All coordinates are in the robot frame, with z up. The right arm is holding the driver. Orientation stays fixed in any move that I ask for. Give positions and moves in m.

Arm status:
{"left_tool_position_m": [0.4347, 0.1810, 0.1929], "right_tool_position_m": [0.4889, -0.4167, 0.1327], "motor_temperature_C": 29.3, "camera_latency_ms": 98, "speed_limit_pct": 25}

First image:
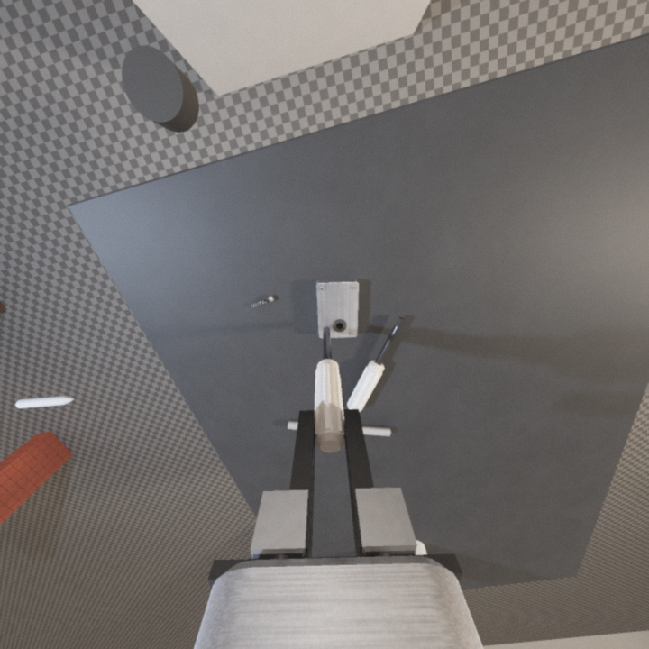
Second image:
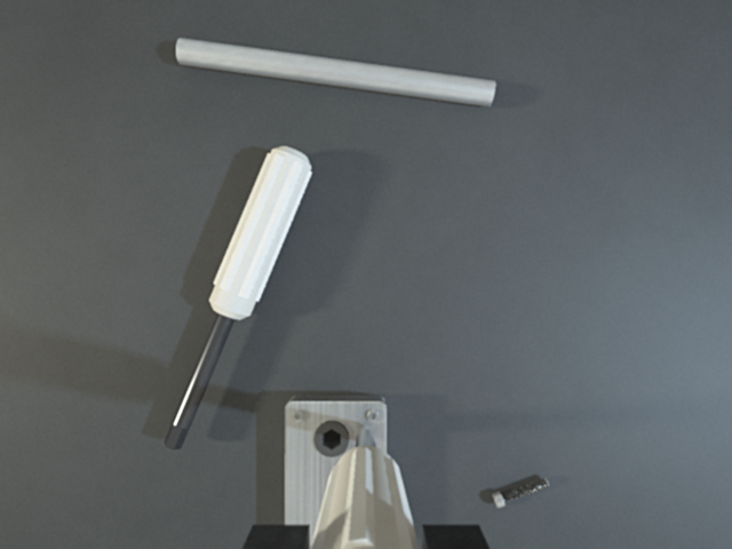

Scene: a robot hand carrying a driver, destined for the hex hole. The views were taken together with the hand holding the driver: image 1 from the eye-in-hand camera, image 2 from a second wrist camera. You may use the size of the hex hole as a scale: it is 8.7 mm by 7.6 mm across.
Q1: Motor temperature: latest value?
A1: 29.3 C
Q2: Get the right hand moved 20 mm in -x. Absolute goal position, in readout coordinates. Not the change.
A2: [0.4689, -0.4167, 0.1327]
